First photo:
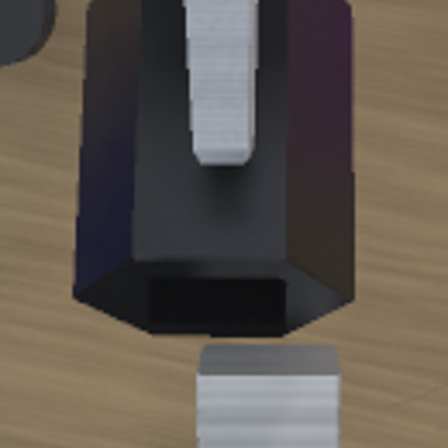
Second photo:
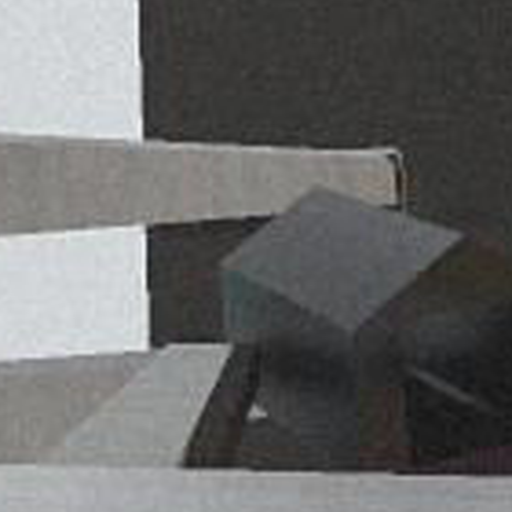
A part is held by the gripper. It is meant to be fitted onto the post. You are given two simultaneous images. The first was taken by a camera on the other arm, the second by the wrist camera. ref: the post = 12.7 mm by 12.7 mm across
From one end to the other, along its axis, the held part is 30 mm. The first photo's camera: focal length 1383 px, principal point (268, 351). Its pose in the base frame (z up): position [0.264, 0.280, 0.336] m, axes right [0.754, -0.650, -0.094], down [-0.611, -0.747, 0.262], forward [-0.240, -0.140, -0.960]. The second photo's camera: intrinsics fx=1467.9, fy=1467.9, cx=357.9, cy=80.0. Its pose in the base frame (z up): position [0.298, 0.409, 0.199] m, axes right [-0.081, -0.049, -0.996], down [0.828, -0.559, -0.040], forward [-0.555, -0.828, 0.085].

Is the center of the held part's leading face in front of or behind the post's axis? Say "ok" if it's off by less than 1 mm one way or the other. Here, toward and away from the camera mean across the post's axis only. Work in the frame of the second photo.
in front
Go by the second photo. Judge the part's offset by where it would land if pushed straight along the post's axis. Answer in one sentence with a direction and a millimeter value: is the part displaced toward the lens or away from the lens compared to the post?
It is displaced 4.7 mm toward the lens.
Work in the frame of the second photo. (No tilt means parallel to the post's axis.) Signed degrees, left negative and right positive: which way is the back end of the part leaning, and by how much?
+28°
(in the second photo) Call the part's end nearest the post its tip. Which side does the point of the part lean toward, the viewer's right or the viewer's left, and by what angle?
The viewer's left, 28°
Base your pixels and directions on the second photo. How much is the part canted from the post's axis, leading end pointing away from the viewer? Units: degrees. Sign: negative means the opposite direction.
8
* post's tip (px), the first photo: (268, 359)
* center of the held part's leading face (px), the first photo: (213, 301)
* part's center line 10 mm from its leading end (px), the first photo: (215, 199)
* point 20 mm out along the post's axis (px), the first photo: (268, 139)
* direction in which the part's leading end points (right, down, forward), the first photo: [-0.01, 0.96, -0.29]
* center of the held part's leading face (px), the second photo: (322, 305)
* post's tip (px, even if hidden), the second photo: (331, 336)
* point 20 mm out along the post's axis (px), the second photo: (319, 397)
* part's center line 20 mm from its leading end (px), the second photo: (414, 351)
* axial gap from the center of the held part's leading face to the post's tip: 5.4 mm
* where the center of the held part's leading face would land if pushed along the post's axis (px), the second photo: (325, 291)
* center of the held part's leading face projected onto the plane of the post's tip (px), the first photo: (214, 360)
